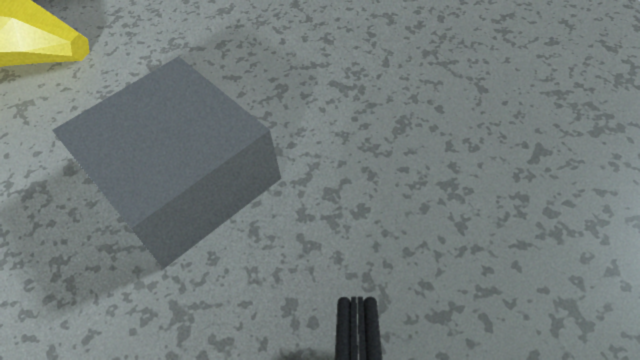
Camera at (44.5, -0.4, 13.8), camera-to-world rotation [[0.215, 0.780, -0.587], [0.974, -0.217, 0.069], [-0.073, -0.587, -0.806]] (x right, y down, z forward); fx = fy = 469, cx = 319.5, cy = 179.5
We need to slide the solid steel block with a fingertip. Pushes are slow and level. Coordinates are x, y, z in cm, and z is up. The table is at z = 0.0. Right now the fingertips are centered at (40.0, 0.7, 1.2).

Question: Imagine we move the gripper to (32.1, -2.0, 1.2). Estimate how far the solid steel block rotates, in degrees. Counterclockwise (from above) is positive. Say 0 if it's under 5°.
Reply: 34
